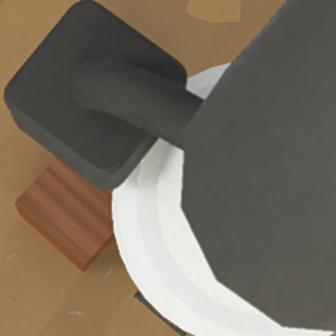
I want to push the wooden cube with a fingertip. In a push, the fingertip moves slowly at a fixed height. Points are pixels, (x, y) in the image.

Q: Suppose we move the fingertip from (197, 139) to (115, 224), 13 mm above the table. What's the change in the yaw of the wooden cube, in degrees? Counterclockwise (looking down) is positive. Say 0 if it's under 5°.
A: -44
